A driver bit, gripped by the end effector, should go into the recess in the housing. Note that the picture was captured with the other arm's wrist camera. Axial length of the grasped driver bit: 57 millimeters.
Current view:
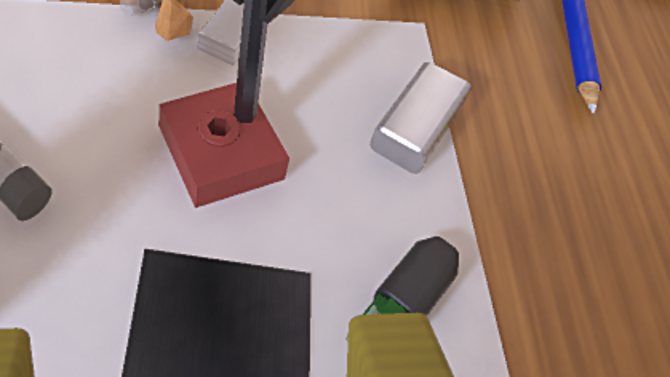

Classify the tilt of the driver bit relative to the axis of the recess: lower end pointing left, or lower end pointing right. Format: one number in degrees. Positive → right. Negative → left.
2
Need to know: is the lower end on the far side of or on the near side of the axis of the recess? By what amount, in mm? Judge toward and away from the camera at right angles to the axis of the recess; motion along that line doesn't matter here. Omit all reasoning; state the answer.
4.4 mm to the far side
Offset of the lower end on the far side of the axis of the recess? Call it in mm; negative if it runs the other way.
4.4
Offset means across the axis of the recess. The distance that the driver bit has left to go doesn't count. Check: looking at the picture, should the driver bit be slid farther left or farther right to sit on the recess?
Farther left
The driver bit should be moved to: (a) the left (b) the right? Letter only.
a
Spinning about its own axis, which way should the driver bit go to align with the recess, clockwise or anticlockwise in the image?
It should go clockwise.
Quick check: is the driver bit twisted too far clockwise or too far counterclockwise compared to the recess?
counterclockwise
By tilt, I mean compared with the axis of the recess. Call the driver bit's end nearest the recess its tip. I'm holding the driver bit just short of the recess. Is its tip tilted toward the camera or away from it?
Toward the camera.
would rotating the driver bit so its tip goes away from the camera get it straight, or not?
yes
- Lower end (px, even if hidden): (245, 116)
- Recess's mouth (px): (219, 126)
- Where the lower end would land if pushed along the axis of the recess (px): (244, 120)
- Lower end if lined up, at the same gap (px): (219, 123)
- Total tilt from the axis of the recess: 4°
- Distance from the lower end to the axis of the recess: 9.1 mm
